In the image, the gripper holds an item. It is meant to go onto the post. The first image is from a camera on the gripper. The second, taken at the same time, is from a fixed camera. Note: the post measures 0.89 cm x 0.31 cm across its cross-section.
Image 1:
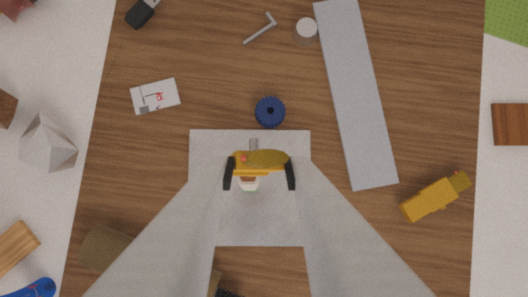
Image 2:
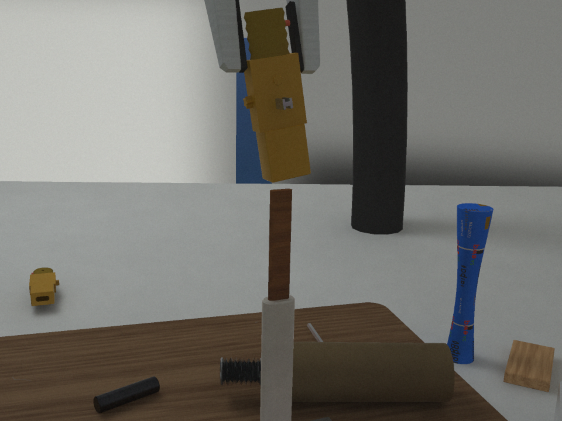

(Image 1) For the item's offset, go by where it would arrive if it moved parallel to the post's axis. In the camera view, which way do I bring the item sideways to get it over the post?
To the right
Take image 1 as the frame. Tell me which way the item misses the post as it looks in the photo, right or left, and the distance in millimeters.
Left, 1 millimeter
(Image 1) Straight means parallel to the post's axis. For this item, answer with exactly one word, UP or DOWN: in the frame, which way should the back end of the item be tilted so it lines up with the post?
UP
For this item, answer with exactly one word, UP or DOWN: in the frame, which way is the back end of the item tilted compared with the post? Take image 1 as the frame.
DOWN
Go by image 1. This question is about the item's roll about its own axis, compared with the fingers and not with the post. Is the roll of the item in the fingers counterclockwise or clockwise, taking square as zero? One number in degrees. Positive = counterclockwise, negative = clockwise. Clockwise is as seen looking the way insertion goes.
0
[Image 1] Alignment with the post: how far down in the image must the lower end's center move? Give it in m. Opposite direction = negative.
0.003
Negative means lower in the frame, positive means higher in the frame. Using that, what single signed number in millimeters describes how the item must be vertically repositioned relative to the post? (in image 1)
-3 mm
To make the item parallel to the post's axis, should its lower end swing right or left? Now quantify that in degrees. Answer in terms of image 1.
right, 9°
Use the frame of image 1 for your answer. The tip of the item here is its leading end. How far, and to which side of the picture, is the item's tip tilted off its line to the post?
9° to the left
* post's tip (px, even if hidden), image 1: (247, 173)
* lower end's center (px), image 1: (245, 165)
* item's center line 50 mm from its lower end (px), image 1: (263, 159)
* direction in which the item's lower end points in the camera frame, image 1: [-0.17, 0.09, 0.98]
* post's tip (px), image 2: (281, 190)
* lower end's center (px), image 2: (286, 176)
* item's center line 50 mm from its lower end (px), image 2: (267, 39)
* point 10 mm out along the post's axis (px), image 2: (281, 164)
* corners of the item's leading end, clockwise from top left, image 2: (262, 178), (300, 170), (311, 173), (272, 183)
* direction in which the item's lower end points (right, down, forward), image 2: [0.14, 0.95, 0.27]
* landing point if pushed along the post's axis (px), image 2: (286, 191)
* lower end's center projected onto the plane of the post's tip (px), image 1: (245, 167)
